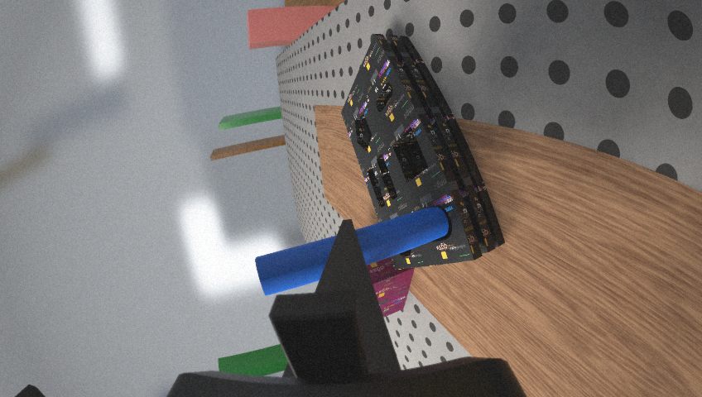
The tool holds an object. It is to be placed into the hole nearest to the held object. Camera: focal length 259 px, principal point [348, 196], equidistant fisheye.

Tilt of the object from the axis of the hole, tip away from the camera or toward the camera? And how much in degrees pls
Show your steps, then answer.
Tip at [432, 222]
50 mm back along its center line: [370, 243]
If it were straight, that would be at [370, 243]
The difference has a component of 0.0 px toward the camera
At about 0.57 px/mm, that's 0.0 / 0.57 = 0.0 mm
Its tail end leans asin(0.0 / 50) = 0° that way
Final answer: 0 degrees
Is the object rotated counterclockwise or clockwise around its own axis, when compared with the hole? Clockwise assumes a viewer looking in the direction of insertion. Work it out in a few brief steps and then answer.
Across its tip, its midline runs from [429, 207] to [436, 236]
Matched to the hole, that would run from [427, 208] to [437, 236]
So it's rolled about 10° clockwise
Final answer: clockwise
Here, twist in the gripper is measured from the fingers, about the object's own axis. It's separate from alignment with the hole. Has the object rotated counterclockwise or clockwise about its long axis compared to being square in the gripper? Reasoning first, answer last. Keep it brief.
Across its tip, its midline runs from [429, 207] to [436, 236]
Square in the fingers, that would run from [432, 208] to [433, 235]
So it's rolled about 20° counterclockwise
Final answer: counterclockwise
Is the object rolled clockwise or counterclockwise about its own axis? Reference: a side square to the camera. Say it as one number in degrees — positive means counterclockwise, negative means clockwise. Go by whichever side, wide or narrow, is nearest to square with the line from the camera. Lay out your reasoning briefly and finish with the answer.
Across its tip, its midline runs from [429, 207] to [436, 236]
Square to the camera, that would run from [427, 208] to [437, 236]
So it's rolled about 9° clockwise
Final answer: -9
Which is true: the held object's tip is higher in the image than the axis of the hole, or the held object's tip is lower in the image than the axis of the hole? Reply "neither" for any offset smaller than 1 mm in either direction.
higher
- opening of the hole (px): [434, 224]
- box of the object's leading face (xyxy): [419, 207, 448, 236]
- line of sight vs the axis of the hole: 54 degrees
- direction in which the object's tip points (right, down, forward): [0.92, -0.22, 0.33]
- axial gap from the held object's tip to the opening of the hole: 1.1 mm
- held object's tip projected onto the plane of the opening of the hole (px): [433, 221]
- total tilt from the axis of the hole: 0 degrees
